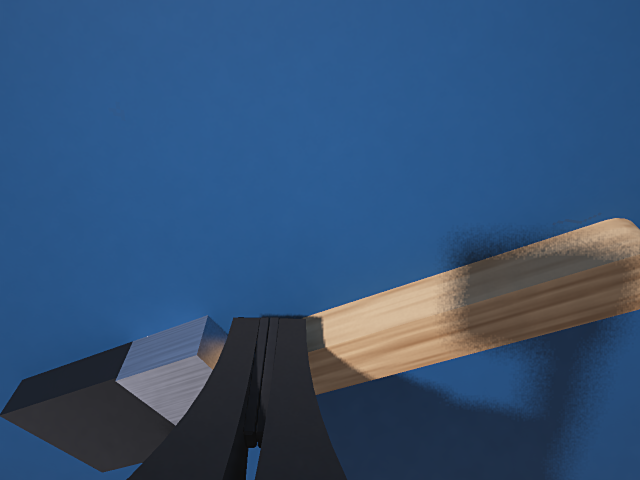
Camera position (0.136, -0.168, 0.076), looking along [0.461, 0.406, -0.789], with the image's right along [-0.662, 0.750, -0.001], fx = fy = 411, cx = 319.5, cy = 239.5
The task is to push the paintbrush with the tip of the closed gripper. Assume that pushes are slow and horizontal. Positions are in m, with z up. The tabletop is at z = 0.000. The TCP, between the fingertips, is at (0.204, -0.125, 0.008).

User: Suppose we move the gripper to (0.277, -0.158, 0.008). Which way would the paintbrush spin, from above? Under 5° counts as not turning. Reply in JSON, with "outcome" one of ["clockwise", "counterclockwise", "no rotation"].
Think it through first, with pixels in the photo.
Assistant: The push goes from (270, 324) to (31, 398).
In the photo, it goes mostly left.
The center of mass is at (248, 375). Projected to the push's height, it's at (247, 380).
The push's line passes above the center of mass.
Pushing left, above the center of mass, turns it counterclockwise.
Answer: {"outcome": "counterclockwise"}
